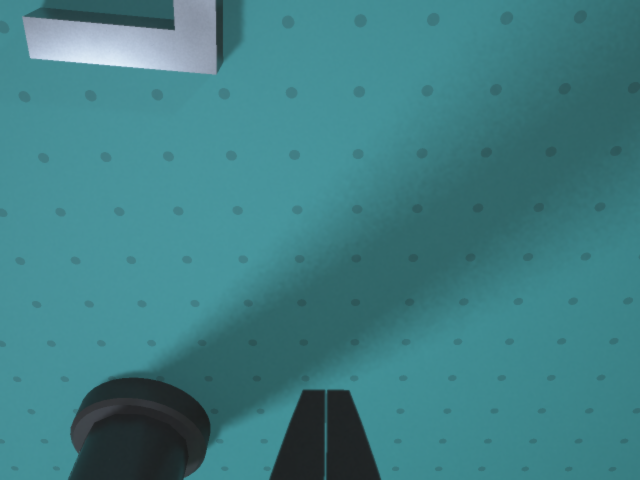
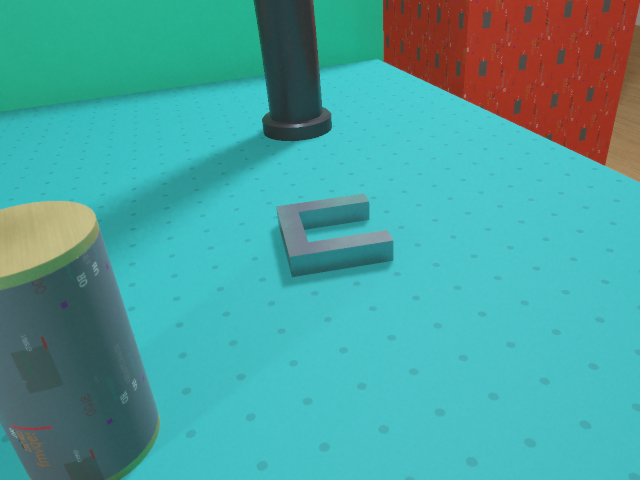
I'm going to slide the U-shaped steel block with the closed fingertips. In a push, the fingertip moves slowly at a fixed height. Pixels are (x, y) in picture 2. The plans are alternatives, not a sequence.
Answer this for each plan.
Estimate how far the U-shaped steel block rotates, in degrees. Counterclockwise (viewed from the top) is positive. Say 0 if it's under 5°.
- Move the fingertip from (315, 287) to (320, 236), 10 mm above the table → 0
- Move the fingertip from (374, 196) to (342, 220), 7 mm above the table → 0
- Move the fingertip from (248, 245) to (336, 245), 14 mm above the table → 33
